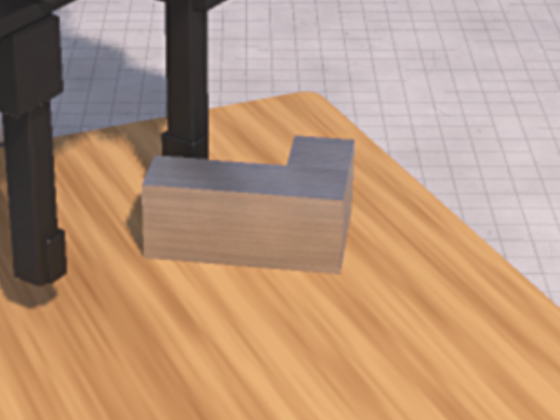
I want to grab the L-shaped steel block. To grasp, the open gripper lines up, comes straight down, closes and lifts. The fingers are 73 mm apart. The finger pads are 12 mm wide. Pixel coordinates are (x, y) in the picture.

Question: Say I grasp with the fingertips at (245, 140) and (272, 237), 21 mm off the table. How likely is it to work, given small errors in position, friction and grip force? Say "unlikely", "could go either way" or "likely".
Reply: likely
